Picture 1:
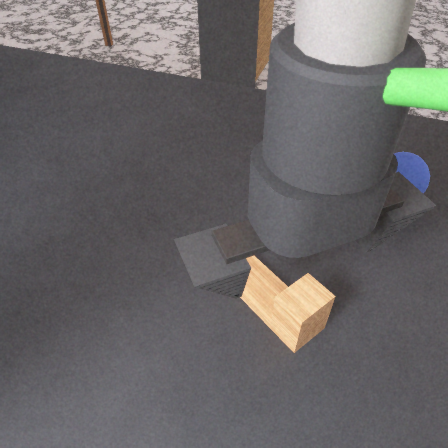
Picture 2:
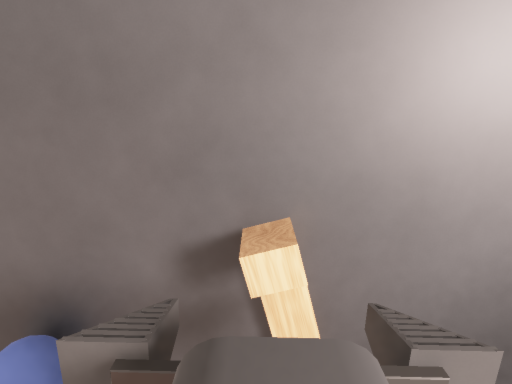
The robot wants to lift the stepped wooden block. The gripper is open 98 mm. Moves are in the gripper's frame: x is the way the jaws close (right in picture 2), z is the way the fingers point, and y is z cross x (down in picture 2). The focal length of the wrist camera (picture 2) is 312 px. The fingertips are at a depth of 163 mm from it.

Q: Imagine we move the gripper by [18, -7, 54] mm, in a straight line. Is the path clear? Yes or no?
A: Yes
